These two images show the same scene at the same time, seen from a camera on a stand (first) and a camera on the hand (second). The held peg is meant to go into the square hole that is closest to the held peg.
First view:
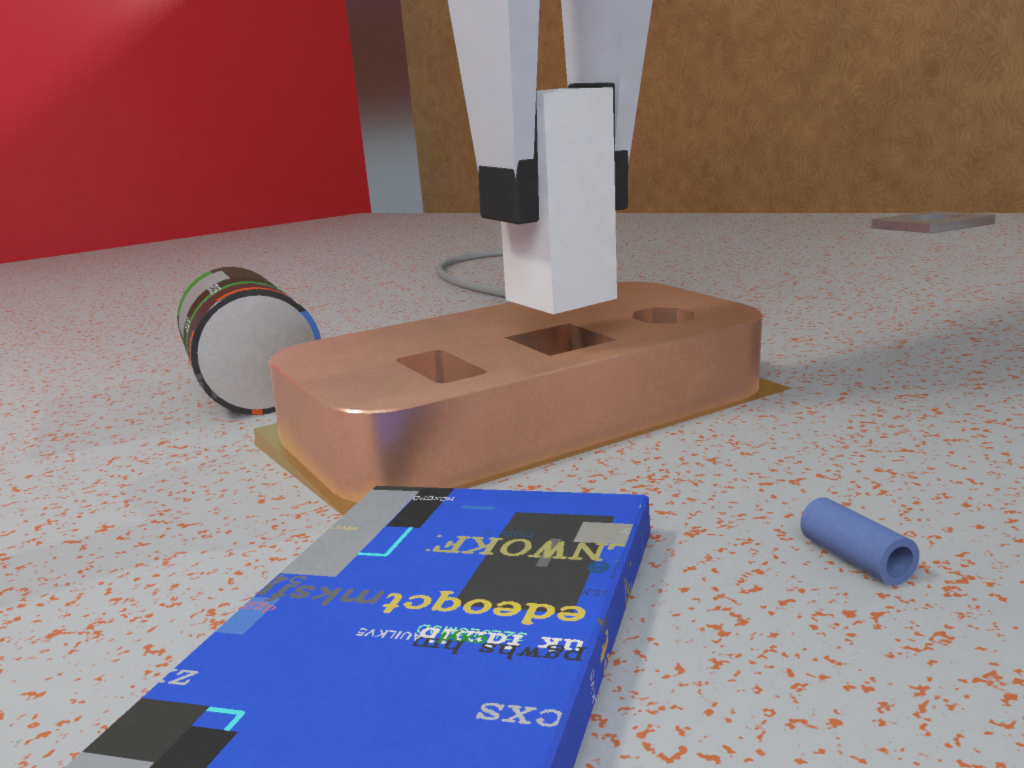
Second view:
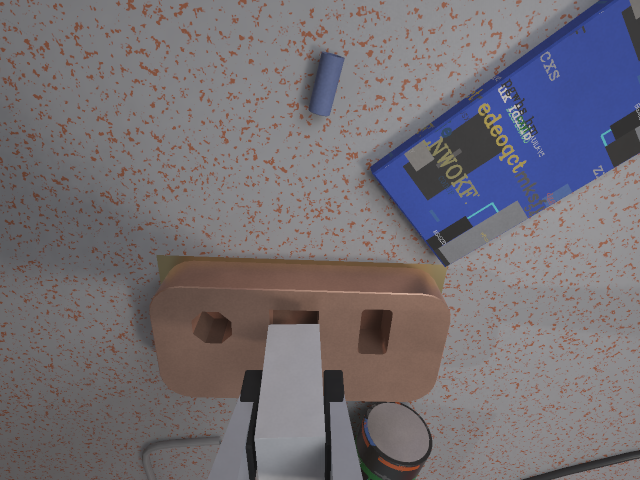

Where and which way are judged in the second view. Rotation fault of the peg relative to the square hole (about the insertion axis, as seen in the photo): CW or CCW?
CCW

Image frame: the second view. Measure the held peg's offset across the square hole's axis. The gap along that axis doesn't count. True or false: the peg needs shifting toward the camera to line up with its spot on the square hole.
False

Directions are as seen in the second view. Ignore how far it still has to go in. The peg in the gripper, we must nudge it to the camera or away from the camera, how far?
Away from the camera, 2 mm.
